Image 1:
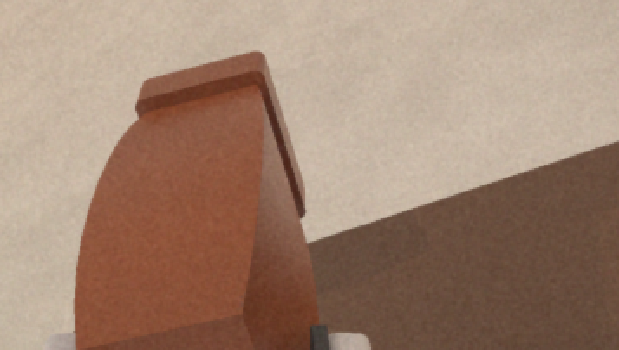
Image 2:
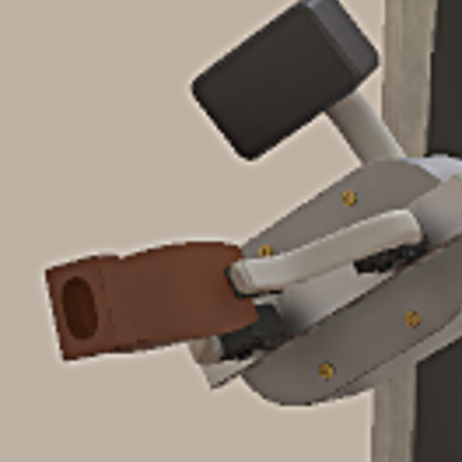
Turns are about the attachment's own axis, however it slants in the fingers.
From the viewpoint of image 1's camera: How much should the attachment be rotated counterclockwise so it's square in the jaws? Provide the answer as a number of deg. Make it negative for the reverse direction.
-17
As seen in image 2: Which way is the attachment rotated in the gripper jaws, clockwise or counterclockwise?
clockwise
